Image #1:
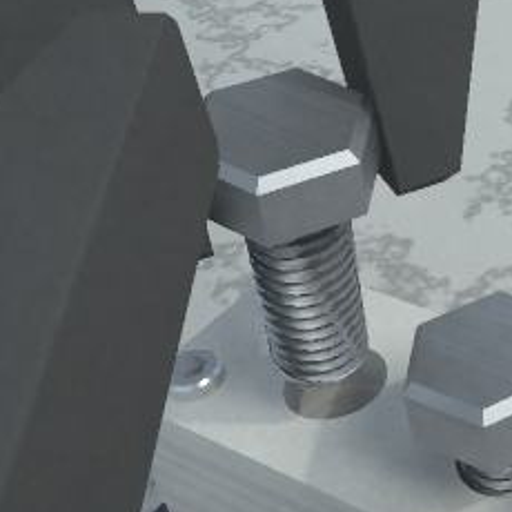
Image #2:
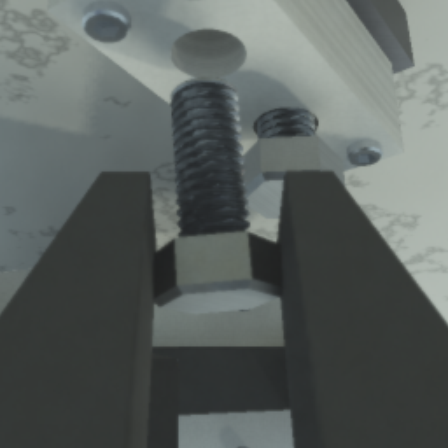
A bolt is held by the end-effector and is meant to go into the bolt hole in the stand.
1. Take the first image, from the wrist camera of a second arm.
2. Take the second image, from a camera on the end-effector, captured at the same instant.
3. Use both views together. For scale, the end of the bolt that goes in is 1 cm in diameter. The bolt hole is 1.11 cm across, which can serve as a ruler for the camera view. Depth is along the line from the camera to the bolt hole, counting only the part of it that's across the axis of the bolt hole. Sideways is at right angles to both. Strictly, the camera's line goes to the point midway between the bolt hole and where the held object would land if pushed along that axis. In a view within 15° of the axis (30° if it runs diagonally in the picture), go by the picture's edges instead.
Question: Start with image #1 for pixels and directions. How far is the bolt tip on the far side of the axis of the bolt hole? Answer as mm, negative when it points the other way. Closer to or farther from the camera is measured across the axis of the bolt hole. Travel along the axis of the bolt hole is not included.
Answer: -1.5
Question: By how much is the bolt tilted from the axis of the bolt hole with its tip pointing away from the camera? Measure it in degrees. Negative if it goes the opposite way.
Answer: 7
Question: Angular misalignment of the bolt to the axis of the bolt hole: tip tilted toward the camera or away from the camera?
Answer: Away
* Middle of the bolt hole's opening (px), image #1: (335, 380)
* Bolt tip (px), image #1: (321, 352)
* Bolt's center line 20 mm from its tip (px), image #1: (294, 208)
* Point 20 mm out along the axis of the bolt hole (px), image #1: (293, 232)
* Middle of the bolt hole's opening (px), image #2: (208, 55)
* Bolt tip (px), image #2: (204, 93)
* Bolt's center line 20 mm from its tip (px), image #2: (213, 225)
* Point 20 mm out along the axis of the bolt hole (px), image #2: (209, 176)
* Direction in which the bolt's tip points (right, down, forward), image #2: [-0.08, -0.95, 0.29]
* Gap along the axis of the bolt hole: 5.6 mm
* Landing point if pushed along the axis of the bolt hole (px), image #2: (203, 61)
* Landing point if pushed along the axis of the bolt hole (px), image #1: (332, 391)
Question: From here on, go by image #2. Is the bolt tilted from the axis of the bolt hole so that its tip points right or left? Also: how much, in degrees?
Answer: 4 deg left
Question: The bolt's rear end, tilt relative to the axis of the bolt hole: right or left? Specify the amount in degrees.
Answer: 4 deg right
